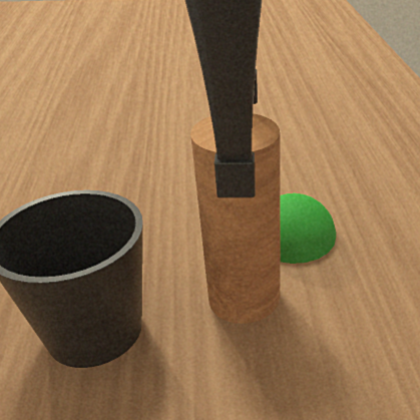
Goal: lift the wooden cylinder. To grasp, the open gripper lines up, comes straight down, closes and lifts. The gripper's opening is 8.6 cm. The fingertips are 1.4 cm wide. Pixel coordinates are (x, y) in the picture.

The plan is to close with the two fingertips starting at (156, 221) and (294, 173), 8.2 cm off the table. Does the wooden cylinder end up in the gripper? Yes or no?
Yes
